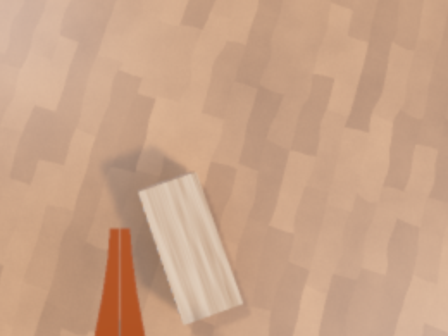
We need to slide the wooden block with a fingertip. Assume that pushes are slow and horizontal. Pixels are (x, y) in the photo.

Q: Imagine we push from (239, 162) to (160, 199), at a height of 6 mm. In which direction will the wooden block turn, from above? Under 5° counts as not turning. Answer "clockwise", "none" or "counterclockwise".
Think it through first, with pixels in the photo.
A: In the photo, it goes mostly left.
The center of mass is at (187, 243).
The push's line passes above the center of mass.
Pushing left, above the center of mass, turns it counterclockwise.
Answer: counterclockwise
